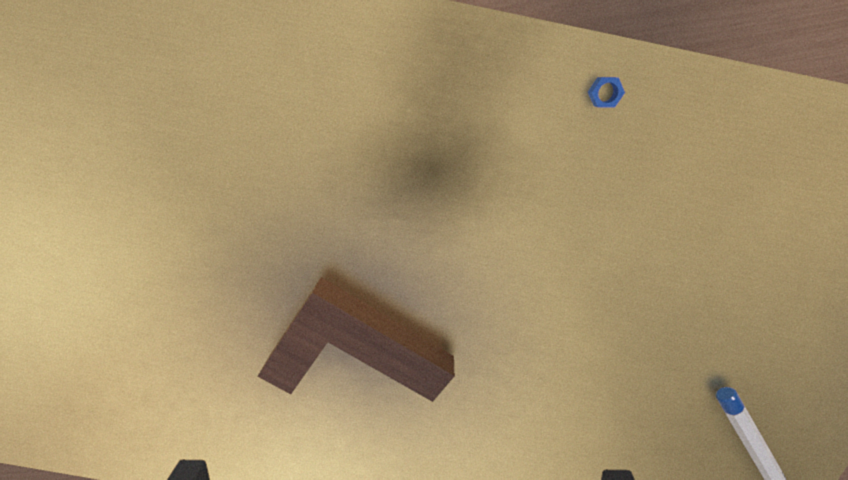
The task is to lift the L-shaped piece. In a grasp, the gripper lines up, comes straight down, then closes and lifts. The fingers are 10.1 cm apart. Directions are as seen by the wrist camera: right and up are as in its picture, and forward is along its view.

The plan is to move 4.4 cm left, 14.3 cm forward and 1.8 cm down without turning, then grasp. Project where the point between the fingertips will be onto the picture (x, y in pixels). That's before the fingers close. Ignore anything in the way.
[336, 383]

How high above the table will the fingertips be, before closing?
1.3 cm

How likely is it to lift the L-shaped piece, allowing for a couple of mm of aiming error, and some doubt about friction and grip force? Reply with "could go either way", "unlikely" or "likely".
unlikely

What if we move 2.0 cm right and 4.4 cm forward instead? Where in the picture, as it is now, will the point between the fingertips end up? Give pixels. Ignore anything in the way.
[464, 416]

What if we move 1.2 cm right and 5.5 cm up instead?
[447, 265]
